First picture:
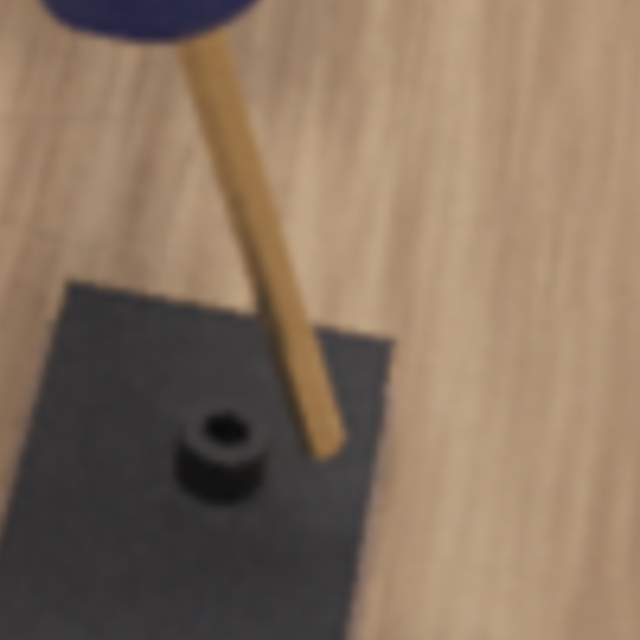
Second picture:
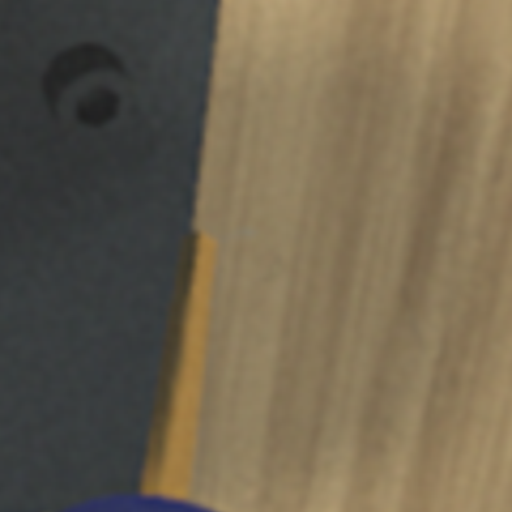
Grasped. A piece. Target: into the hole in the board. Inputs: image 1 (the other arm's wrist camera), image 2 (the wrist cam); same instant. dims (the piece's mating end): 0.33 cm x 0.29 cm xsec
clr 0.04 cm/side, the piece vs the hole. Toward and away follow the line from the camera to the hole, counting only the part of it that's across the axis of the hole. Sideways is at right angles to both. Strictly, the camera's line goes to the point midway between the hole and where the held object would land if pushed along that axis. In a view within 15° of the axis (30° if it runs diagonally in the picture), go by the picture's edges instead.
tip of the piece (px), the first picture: (321, 444)
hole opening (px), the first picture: (226, 429)
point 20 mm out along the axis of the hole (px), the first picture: (268, 242)
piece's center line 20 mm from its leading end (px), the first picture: (260, 239)
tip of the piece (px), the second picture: (198, 246)
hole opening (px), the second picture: (97, 107)
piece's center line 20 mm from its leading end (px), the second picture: (179, 384)
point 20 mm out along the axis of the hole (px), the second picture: (168, 232)
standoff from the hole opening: 9.3 mm
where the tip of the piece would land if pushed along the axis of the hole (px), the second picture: (165, 189)
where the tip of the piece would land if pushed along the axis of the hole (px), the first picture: (299, 528)
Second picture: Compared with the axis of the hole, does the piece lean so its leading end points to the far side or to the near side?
far side
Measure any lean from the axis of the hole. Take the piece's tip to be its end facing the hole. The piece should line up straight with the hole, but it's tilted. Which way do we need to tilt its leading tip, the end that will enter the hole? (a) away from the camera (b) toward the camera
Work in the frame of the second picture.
b
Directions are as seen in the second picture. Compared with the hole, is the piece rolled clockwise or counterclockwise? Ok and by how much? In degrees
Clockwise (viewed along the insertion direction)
Unclear from this view: somewhere between 26 degrees clockwise and 4 degrees counterclockwise. A closer look or another angle would help.
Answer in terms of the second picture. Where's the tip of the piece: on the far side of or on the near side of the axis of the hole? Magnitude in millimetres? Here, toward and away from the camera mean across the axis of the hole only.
far side, 10.9 mm
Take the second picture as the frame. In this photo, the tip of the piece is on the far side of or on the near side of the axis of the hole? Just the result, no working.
far side
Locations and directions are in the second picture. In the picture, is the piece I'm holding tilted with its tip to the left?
No
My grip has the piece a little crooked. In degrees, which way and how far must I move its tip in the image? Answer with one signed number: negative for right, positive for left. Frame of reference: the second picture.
19°
